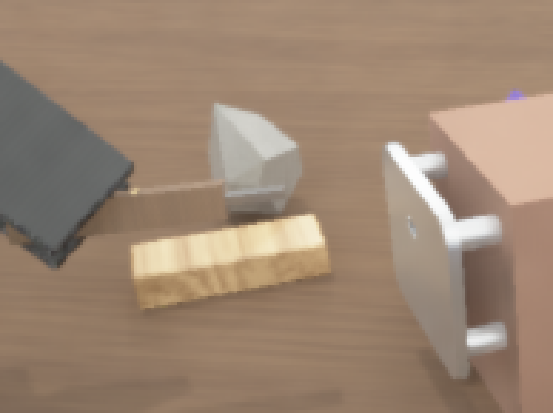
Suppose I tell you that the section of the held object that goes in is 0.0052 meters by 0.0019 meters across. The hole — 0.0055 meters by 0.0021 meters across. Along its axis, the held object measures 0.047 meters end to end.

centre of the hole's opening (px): (412, 227)
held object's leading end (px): (284, 192)
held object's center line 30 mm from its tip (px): (113, 212)
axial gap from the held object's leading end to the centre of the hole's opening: 19 mm
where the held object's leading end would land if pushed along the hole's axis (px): (385, 174)

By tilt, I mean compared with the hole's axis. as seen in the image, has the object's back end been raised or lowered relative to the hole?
it's been raised.

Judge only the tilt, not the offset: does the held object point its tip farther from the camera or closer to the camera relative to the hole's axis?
closer

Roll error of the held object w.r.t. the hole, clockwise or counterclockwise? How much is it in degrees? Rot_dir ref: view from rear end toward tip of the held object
Can't tell exactly from this view: probably between 13° clockwise and 34° counterclockwise. I'd look again from closer, or from another side.

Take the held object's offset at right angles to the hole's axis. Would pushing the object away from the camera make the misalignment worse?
Yes
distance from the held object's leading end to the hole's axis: 17 mm
